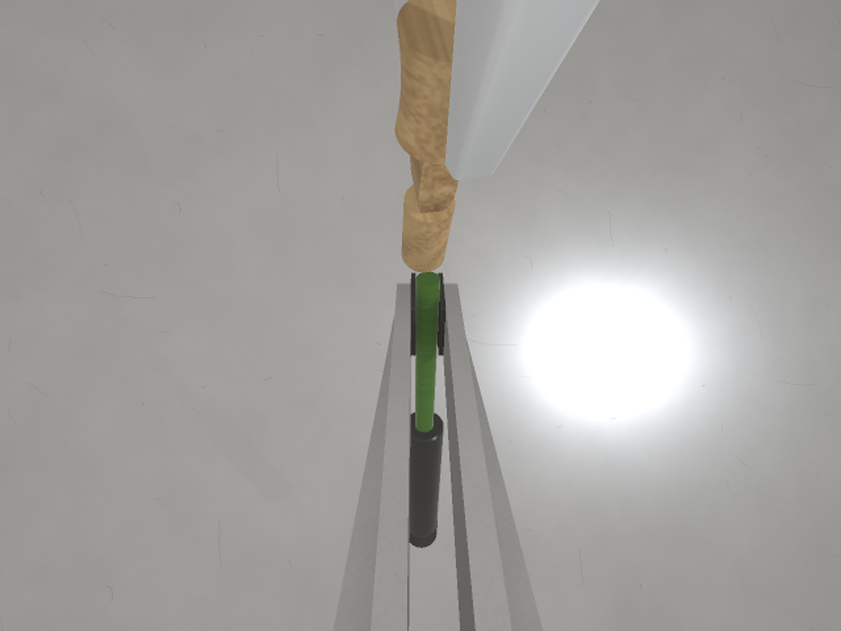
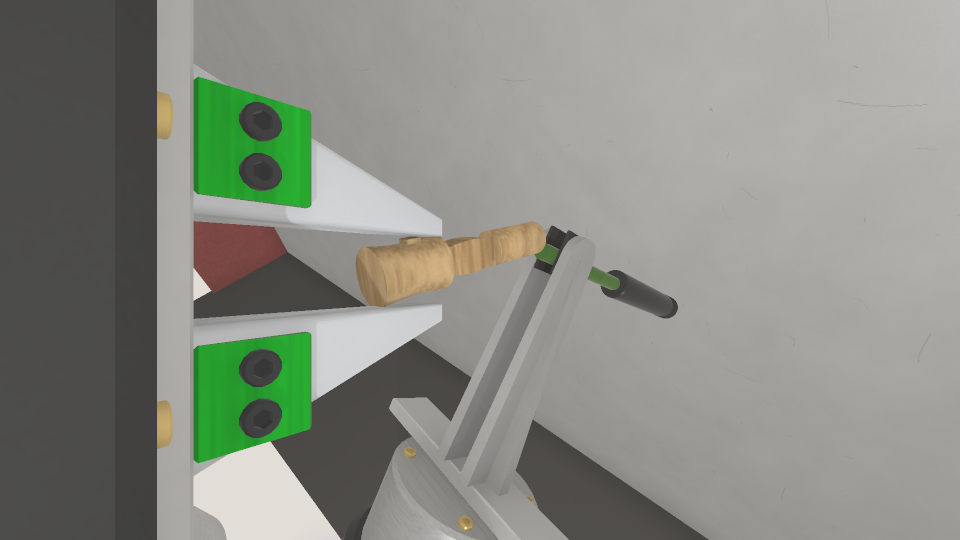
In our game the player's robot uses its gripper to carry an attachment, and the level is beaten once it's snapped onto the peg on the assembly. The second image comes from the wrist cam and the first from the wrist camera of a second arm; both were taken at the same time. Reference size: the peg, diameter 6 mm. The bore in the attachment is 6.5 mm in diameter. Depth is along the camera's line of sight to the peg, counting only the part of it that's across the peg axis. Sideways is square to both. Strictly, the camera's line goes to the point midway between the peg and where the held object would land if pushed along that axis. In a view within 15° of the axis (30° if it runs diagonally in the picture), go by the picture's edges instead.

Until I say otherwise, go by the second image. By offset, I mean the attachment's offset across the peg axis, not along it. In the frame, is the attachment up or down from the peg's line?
It's up from the line in the frame.

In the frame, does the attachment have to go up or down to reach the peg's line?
It has to go down in the frame.

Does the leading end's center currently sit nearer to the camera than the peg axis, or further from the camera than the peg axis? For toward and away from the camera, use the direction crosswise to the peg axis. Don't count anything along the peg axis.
Further

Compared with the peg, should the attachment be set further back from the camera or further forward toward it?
Further forward

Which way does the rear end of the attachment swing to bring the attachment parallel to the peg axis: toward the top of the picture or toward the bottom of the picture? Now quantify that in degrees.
Up, 25 degrees

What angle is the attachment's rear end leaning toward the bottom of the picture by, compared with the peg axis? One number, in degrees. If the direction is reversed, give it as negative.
25
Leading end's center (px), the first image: (423, 254)
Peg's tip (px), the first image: (428, 278)
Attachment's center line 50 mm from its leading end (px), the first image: (444, 79)
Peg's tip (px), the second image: (541, 250)
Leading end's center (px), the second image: (533, 237)
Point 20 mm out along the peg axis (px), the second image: (505, 234)
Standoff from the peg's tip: 5.2 mm
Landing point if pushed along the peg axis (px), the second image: (542, 241)
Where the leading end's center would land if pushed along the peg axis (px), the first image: (422, 271)

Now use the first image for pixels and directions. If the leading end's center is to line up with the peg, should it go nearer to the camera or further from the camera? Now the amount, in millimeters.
Nearer, 2.9 mm

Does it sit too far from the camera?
Yes.
